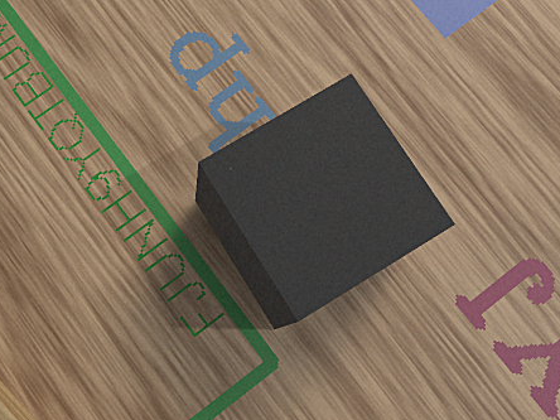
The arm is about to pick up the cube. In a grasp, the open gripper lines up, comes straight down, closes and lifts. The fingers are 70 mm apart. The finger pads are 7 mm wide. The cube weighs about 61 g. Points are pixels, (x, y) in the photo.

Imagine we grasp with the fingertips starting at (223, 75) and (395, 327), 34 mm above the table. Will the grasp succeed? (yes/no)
yes
